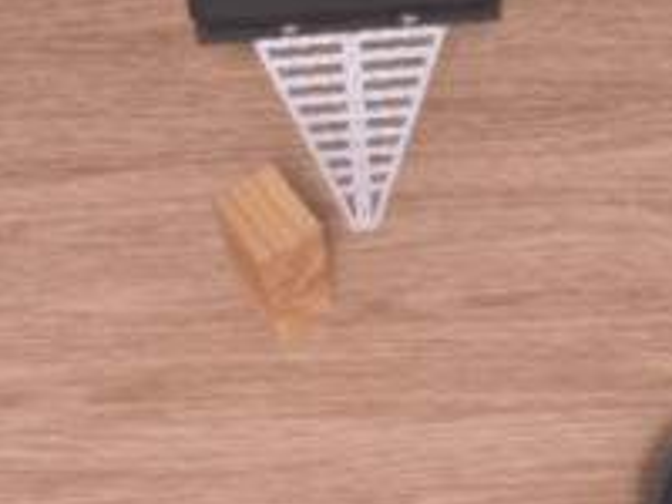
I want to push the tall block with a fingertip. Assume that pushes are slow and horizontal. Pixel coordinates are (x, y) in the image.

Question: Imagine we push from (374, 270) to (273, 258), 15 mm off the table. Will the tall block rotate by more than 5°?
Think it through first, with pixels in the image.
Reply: In the image, it goes mostly left.
The center of mass is at (276, 262). Projected to the push's height, it's at (281, 283).
The push's line passes above the center of mass.
Pushing left, above the center of mass, turns it counterclockwise.
Answer: Yes
